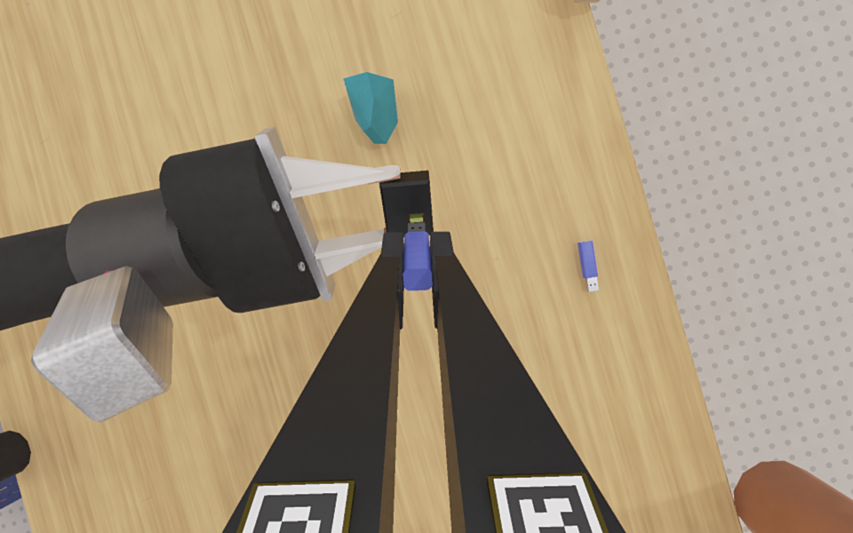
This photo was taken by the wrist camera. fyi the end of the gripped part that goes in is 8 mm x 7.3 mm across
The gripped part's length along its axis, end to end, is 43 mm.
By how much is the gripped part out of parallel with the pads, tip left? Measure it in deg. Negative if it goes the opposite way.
0
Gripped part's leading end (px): (416, 229)
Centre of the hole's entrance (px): (416, 220)
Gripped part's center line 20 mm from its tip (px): (417, 250)
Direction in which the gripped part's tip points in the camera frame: [-0.03, -0.53, 0.85]
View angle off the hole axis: 25 deg
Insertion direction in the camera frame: [-0.03, -0.53, 0.85]
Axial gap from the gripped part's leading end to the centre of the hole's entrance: 9 mm
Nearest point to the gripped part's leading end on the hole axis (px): (416, 229)
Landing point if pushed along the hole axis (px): (416, 220)
